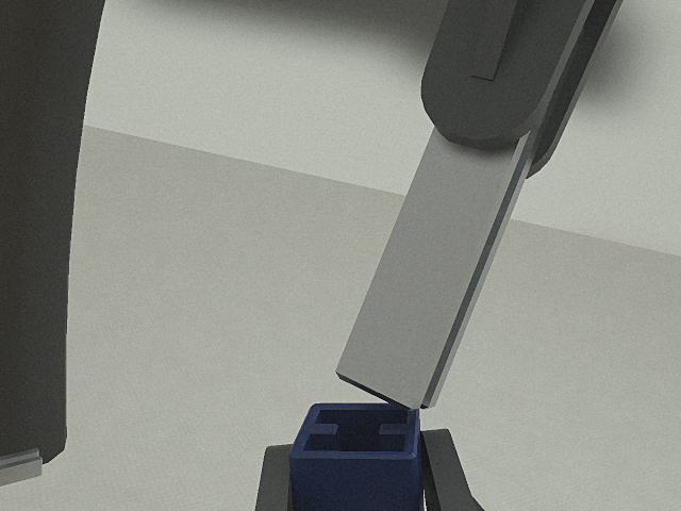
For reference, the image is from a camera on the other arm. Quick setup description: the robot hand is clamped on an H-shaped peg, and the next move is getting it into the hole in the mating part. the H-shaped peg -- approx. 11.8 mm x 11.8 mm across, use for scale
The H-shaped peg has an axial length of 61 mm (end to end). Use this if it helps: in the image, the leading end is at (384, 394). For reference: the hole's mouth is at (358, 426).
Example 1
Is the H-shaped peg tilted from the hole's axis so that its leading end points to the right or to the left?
Left
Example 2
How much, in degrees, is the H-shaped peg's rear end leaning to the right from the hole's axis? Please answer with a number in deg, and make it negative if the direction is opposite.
26
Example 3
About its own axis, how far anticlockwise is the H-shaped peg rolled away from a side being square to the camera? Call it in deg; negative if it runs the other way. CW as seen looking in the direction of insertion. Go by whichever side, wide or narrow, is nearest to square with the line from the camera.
-17
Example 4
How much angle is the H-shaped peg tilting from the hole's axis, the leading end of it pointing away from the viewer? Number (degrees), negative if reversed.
-13
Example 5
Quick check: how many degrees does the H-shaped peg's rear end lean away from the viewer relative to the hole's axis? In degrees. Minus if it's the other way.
13
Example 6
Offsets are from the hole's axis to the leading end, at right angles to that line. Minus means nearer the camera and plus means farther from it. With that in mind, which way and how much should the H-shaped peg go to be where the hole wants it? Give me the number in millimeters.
-0.7 mm
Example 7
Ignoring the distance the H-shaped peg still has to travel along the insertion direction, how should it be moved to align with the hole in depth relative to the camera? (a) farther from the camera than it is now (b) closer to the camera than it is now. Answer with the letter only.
b
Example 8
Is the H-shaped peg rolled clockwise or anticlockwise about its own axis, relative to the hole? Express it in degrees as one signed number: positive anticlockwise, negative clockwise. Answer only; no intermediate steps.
-18
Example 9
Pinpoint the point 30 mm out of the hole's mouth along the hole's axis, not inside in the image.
(344, 215)
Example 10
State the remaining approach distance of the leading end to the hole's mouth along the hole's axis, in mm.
4.3 mm
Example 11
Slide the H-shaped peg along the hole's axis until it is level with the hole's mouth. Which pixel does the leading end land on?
(386, 422)
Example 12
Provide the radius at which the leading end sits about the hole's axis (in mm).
4.1
